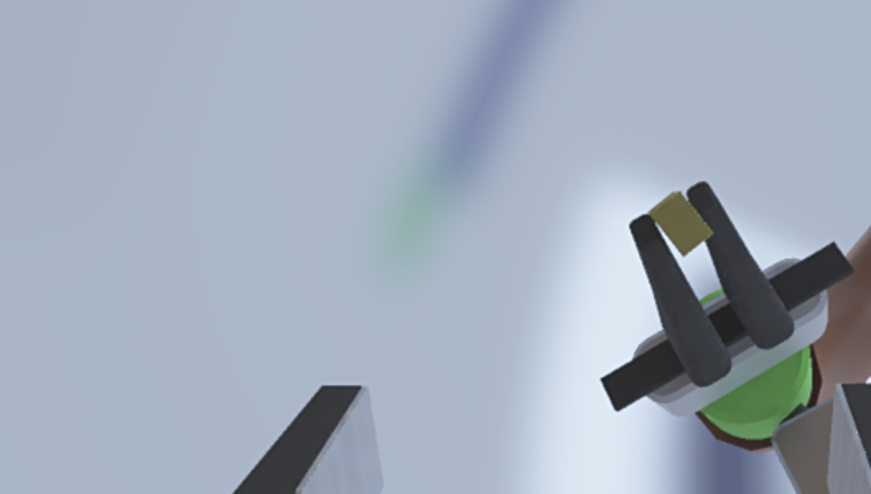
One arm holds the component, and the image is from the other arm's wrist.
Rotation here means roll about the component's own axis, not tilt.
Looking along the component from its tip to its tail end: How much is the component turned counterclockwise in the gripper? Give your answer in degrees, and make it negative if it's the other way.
9
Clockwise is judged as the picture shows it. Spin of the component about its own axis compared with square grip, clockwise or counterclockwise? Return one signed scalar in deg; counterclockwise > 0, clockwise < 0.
9
